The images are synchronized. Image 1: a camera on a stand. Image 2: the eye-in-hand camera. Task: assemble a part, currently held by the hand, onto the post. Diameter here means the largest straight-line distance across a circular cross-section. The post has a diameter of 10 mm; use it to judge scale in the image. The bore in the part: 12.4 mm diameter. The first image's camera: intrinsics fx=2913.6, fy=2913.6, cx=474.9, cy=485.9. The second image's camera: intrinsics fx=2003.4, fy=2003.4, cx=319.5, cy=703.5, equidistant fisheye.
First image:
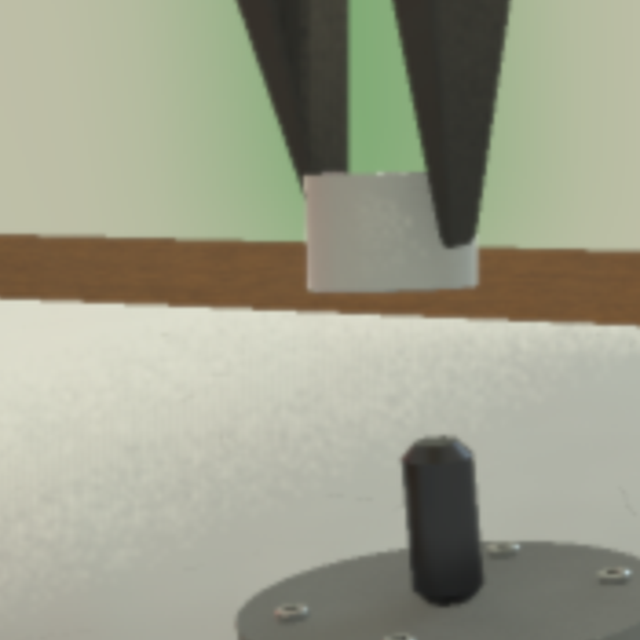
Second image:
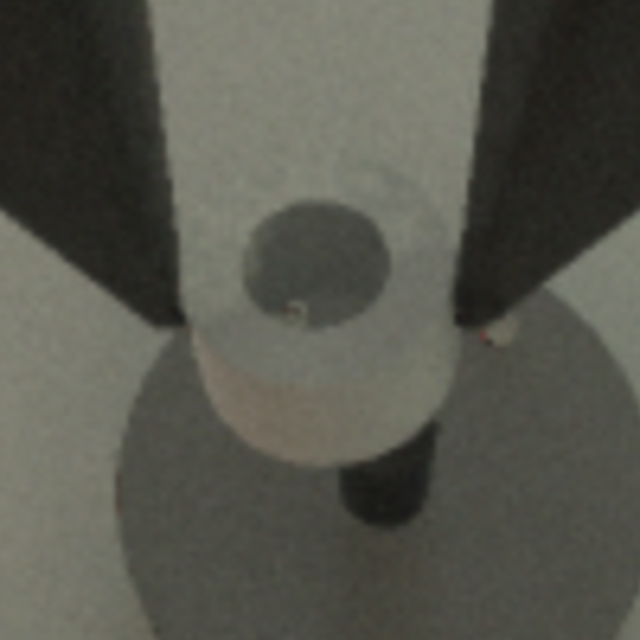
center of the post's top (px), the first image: [436, 441]
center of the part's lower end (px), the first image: [393, 287]
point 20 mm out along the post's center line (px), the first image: [423, 295]
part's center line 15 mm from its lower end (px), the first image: [389, 176]
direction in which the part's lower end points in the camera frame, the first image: [0.03, 0.99, 0.11]
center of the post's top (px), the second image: [388, 422]
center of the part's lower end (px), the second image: [328, 351]
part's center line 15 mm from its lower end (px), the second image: [315, 266]
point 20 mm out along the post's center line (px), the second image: [392, 350]
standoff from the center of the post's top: 2.1 cm
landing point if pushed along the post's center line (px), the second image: [330, 426]
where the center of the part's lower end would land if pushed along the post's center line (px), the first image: [406, 437]
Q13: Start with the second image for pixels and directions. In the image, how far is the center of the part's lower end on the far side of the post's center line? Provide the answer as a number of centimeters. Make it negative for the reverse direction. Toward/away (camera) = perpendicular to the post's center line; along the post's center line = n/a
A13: -0.1
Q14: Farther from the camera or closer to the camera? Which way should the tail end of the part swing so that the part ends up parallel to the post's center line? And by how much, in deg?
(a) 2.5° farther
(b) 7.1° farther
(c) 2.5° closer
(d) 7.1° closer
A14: d
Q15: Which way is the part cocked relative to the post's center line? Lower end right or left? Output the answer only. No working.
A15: right
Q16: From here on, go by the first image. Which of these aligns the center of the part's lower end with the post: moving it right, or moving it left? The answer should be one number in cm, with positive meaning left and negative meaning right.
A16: -0.4
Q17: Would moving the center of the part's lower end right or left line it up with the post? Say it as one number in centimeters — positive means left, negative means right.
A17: -0.4
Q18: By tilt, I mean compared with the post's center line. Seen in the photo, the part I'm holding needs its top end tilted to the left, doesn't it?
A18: Yes
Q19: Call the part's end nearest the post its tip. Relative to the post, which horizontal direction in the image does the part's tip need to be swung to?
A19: Right
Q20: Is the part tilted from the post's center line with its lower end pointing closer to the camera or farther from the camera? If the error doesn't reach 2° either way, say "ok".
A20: closer
